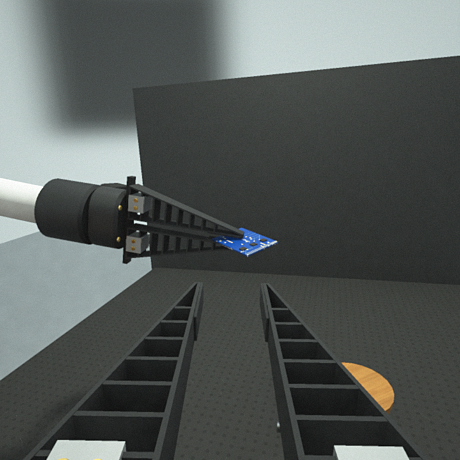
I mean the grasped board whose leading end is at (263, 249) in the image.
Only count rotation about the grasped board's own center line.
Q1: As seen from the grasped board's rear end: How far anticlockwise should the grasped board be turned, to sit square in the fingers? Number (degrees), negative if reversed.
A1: 12
